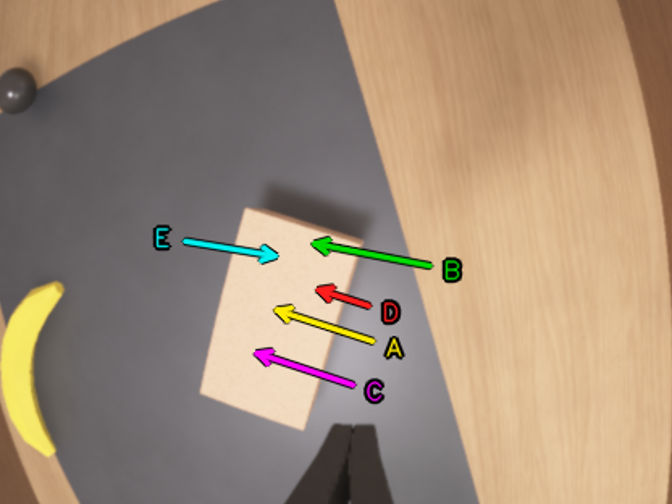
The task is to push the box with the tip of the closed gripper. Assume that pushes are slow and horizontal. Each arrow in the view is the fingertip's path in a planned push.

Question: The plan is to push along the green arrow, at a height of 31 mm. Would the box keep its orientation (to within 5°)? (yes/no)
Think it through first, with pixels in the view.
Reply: The push goes from (429, 265) to (315, 243).
In the view, it goes mostly left.
The center of mass is at (280, 317). Projected to the push's height, it's at (277, 320).
The push's line passes above the center of mass.
Pushing left, above the center of mass, turns it counterclockwise.
Answer: no
